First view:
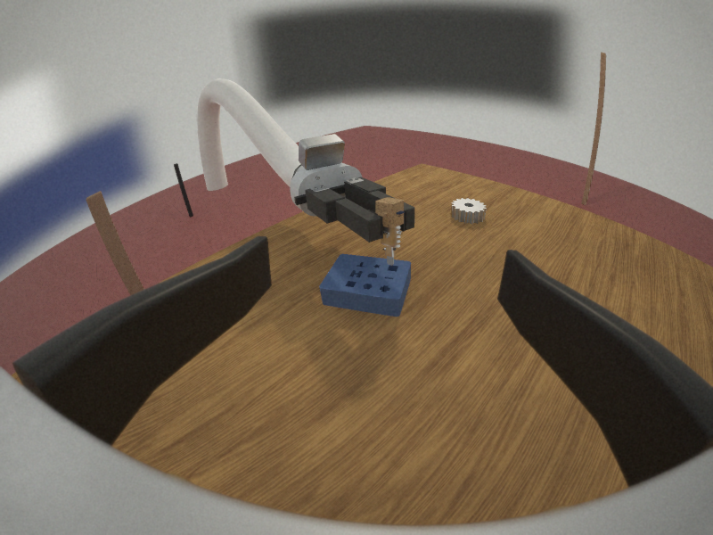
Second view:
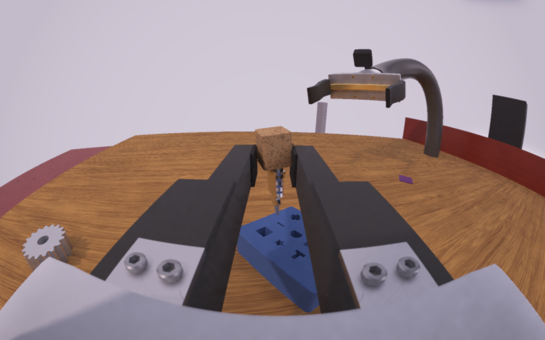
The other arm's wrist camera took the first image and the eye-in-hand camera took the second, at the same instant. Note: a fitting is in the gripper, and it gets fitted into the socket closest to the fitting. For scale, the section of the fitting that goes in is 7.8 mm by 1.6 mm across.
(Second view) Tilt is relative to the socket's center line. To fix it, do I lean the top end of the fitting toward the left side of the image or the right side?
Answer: Right side
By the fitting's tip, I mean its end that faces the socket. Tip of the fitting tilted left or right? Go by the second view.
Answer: Right
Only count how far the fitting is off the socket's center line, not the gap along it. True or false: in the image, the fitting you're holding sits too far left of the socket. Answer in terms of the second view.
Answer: True
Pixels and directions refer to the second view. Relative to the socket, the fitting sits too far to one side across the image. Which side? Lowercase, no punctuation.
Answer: left
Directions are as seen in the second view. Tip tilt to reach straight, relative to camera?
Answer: 7° toward the camera.
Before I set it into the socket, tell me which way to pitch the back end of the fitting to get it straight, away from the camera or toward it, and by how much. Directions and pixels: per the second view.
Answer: Away from the camera by 7°
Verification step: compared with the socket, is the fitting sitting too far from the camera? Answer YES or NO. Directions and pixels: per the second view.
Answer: NO
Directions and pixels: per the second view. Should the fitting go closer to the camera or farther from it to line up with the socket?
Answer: Farther
